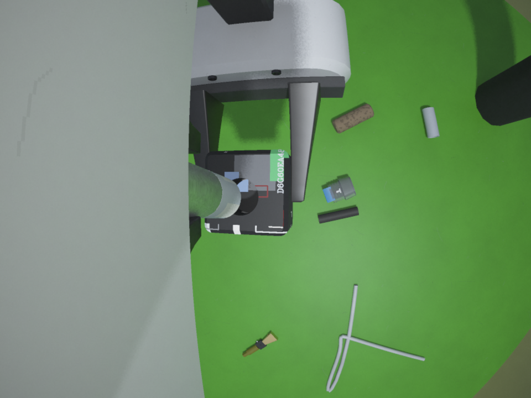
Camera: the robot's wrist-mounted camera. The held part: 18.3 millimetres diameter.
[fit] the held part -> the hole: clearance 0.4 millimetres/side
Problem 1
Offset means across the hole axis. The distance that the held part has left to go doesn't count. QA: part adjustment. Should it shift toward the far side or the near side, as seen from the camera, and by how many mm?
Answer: Near side, 3.4 mm
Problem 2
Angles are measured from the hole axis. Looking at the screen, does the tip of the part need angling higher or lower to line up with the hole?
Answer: Higher
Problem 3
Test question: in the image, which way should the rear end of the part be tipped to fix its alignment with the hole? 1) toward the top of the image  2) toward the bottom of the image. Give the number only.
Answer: 2
